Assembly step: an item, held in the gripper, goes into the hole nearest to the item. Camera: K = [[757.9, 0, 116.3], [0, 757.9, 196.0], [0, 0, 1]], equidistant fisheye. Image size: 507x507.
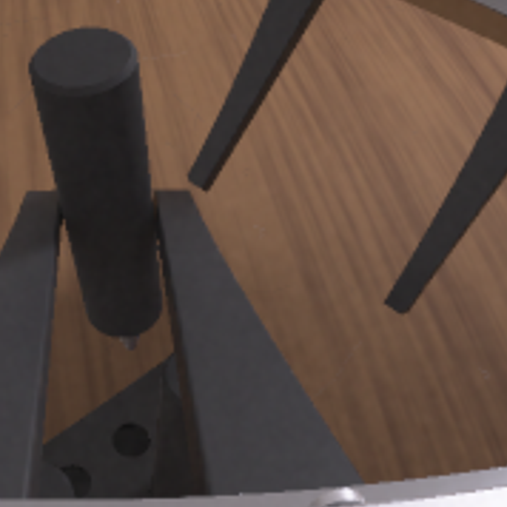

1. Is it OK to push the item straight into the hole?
No. Swing the item's rear end 6 degrees right, pivoting on its lower end. Move the item 1 mm right and 2 mm towards the camera. Then slide it straight in.
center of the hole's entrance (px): (131, 440)
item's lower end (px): (131, 346)
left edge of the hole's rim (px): (112, 439)
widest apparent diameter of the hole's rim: 38 px
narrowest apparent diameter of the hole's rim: 34 px
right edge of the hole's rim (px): (150, 440)
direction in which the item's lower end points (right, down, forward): [0.10, 0.66, 0.74]
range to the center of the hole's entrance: 22.5 cm
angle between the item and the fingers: 66 degrees
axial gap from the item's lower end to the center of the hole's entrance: 50 mm
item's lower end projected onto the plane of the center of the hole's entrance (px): (129, 435)
